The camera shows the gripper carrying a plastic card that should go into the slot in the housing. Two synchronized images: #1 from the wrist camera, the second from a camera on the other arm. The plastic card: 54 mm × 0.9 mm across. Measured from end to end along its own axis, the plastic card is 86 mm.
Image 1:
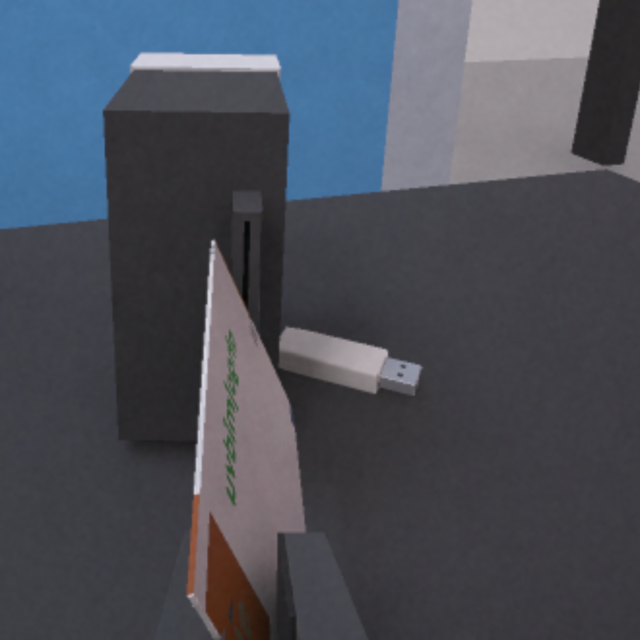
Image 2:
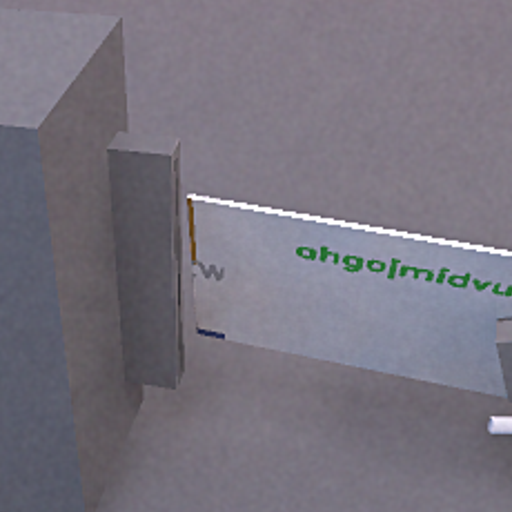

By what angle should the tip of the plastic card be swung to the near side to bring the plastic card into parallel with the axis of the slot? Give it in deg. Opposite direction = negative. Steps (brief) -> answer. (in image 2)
If it were straight, the plastic card would be seen about 78° from end-on
It's seen about 80° from end-on
Its back end leans 80 - 78 = 2° to the far side, so its tip points to the near side
Answer: -2
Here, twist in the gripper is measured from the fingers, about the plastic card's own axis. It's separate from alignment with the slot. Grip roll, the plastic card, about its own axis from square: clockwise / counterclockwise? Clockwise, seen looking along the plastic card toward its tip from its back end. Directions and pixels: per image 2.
Counterclockwise
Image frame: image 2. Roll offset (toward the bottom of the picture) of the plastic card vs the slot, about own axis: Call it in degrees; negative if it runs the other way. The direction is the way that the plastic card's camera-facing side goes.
22
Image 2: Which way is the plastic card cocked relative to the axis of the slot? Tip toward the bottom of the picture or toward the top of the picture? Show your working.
Tip at x=192, y=271
50 mm back along its center line: x=427, y=317
If it were straight, that would be at x=431, y=302
The difference has a component of 14.7 px toward the bottom of the picture
At about 4.93 px/mm, that's 14.7 / 4.93 = 3.0 mm
Its back end leans asin(3.0 / 50) = 3° that way, so its tip points toward the top of the picture
Answer: Up
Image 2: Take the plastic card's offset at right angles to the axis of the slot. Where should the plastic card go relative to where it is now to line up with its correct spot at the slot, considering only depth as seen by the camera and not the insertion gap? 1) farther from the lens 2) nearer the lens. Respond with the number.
2
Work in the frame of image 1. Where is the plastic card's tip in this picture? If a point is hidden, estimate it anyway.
x=254, y=329
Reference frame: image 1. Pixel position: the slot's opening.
x=244, y=322
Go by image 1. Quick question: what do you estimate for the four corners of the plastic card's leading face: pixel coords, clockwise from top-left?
x=213, y=245, x=217, y=244, x=291, y=405, x=287, y=406
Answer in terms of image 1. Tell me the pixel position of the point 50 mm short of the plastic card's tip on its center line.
x=261, y=498
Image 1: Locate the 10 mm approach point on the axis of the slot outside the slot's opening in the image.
x=245, y=345
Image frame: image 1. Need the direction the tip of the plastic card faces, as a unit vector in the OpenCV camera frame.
[0.01, -0.40, 0.92]
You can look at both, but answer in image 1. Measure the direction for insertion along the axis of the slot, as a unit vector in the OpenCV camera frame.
[0.00, -0.33, 0.94]
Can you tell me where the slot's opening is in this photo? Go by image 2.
x=178, y=274
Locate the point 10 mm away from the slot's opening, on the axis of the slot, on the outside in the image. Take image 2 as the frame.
x=224, y=280
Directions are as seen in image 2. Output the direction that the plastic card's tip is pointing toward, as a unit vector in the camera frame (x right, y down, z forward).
[-0.96, -0.22, 0.19]
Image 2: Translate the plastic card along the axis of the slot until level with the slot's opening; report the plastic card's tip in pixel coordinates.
x=181, y=270
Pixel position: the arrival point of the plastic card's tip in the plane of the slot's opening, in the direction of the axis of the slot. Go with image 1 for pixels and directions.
x=254, y=324
